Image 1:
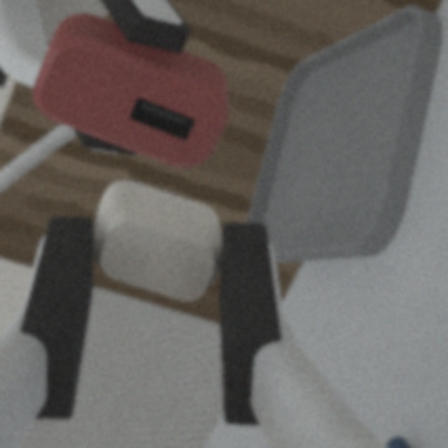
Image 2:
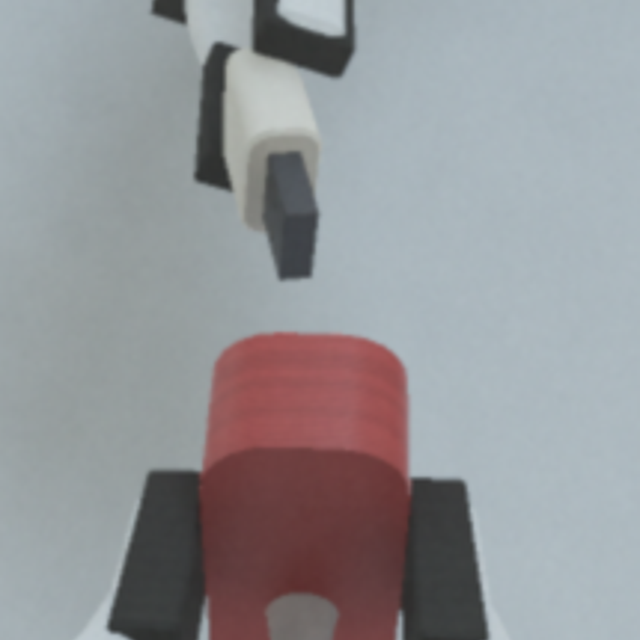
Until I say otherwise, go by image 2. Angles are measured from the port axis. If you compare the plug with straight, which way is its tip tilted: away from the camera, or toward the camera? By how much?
Away from the camera, 3 degrees
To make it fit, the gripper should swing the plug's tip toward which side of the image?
Left
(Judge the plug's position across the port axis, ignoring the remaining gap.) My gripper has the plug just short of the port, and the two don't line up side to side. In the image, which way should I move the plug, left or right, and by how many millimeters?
Right, 2 mm
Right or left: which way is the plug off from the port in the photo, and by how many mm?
Left, 2 mm
